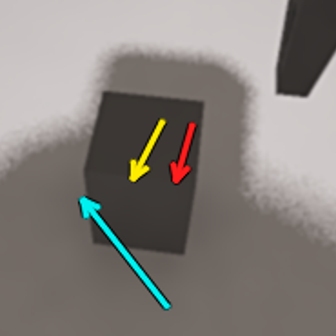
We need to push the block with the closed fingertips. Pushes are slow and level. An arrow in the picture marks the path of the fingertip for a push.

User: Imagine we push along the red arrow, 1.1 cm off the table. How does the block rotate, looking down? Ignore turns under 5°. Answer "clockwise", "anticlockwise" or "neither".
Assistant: clockwise
